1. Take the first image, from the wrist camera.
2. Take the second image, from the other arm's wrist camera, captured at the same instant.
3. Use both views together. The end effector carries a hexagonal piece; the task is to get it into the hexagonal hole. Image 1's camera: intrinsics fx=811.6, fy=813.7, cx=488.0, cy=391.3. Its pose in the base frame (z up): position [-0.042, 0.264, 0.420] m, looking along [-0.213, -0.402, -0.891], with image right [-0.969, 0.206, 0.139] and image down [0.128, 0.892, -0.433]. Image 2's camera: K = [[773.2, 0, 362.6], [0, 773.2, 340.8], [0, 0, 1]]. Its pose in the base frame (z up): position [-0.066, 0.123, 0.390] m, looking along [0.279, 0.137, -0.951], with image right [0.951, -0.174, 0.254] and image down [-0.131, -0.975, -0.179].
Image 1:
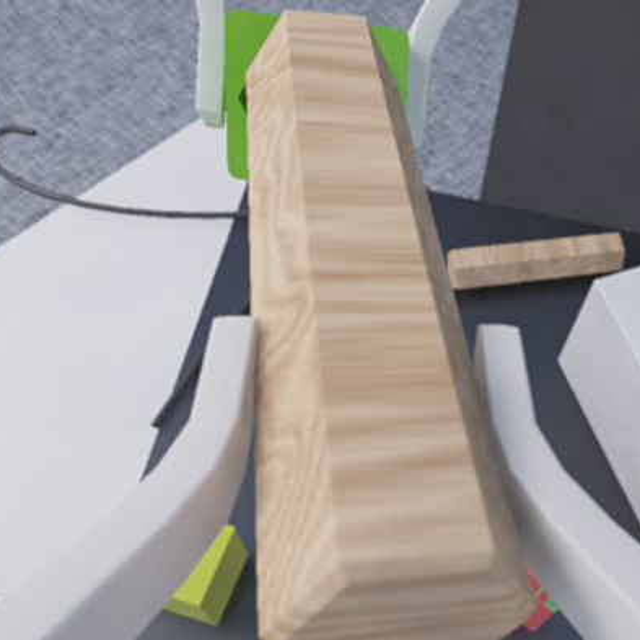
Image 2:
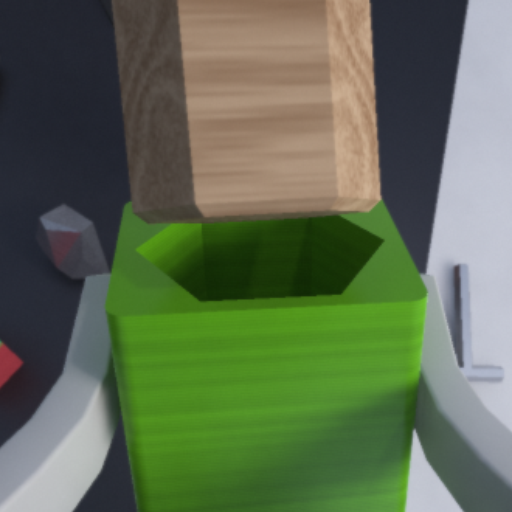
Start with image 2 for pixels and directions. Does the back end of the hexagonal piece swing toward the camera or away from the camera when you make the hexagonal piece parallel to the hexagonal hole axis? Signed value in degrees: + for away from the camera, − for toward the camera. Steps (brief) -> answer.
If it were straight, the hexagonal piece would be seen about 66° from end-on
It's seen about 92° from end-on
Its back end leans 92 - 66 = 26° away from the camera, so its tip points toward the camera
=> -26

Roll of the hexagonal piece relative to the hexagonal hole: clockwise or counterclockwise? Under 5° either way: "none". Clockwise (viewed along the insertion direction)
none

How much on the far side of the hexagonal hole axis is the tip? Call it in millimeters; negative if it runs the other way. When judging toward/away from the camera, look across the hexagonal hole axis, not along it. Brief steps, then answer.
Tip at (261, 217), hexagonal hole at (263, 244)
Gap along the axis ≈ 5.8 mm
Pushed straight in, it lands at (262, 266)
Its miss has a component of 21.2 px toward the camera
Scale that way ≈ 3.97 px/mm
Offset = 21.2 / 3.97 = 5.3 mm
=> -5.3
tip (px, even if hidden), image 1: (323, 74)
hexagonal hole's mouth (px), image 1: (318, 104)
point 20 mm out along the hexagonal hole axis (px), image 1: (325, 110)
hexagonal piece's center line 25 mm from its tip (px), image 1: (334, 150)
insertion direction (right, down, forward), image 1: [-0.25, -0.36, 0.90]
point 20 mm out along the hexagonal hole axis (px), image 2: (258, 68)
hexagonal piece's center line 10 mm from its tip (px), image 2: (253, 121)
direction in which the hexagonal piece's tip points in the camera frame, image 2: [0.06, 0.99, 0.13]
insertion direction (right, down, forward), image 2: [-0.04, 0.84, 0.54]
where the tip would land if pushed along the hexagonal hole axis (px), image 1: (321, 74)

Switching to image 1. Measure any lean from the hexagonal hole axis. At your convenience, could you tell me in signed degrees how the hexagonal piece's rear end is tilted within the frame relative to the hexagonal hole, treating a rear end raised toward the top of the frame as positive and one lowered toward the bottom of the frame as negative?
-26°

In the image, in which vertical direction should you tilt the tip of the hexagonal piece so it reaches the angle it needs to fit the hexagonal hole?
Down
